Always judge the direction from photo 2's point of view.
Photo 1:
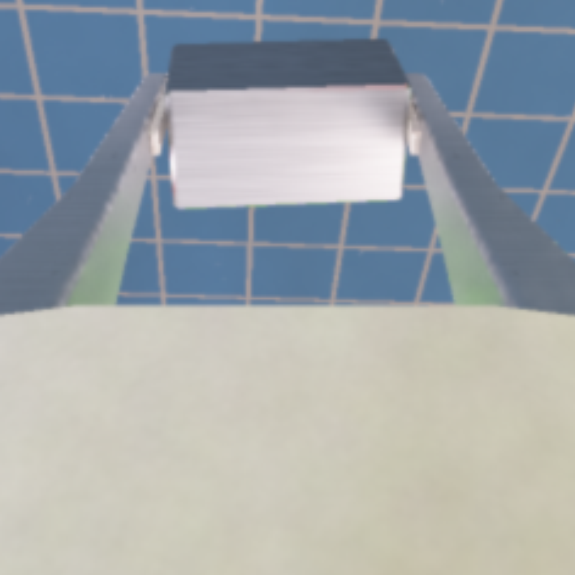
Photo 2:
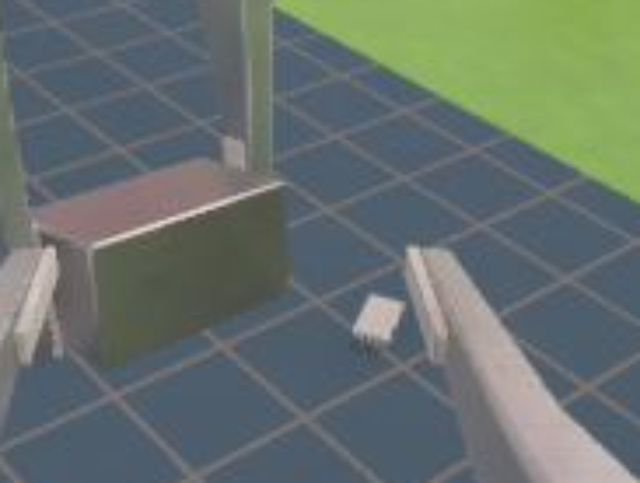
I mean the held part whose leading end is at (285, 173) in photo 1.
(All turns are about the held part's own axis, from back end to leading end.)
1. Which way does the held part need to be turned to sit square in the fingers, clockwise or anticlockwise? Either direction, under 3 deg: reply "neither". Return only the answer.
anticlockwise
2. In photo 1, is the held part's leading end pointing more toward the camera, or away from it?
away
